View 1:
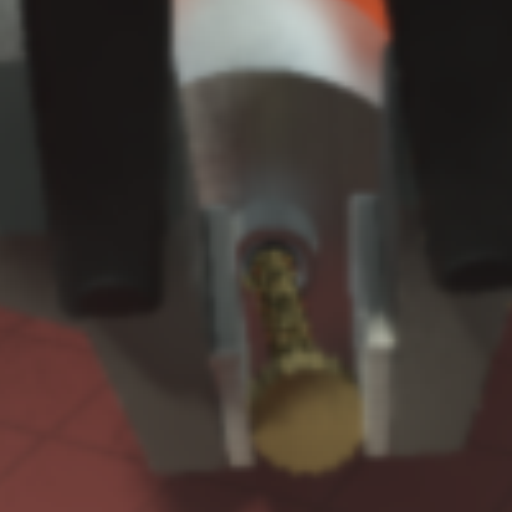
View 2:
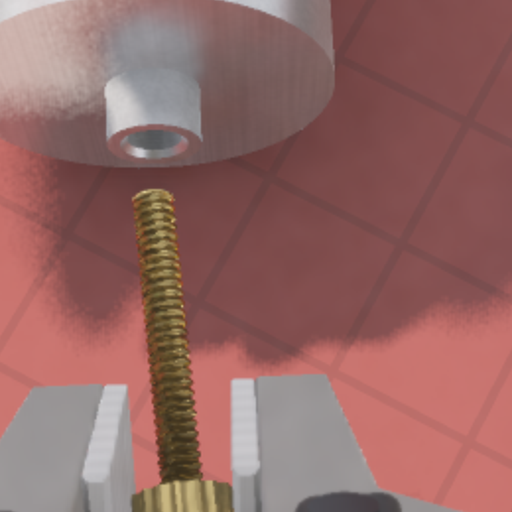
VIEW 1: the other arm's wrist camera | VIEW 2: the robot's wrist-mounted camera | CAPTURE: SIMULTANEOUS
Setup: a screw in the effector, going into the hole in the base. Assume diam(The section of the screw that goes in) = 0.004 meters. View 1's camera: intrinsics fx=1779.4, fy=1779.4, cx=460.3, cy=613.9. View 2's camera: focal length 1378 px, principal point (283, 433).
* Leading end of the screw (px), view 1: (271, 268)
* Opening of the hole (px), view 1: (273, 268)
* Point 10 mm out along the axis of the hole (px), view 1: (276, 319)
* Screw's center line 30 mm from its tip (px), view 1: (305, 408)
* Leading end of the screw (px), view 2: (152, 198)
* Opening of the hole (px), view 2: (154, 144)
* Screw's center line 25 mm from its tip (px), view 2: (178, 450)
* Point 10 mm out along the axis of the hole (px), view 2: (157, 241)
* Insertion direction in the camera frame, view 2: [-0.05, -0.98, 0.21]
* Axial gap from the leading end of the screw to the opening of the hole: 7.1 mm
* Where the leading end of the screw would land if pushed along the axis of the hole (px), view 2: (150, 127)
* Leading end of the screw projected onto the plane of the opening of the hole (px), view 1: (269, 233)

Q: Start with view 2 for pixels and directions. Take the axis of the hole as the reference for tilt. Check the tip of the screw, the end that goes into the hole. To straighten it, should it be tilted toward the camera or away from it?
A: Toward the camera

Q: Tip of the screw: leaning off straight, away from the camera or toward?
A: Away

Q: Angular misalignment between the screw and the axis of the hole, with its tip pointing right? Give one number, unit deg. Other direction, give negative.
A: -3.5

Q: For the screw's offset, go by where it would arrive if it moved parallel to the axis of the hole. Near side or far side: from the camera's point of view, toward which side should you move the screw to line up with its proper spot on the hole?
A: Far side

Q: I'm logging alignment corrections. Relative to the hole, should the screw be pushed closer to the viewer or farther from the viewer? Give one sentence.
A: It should be pushed farther from the viewer.

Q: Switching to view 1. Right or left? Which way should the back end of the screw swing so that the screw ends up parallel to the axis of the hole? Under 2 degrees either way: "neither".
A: Left

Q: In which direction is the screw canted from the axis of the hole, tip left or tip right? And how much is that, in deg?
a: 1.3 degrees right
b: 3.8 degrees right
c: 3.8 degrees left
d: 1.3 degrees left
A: c

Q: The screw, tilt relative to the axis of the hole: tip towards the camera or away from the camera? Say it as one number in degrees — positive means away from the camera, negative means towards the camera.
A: 6.0
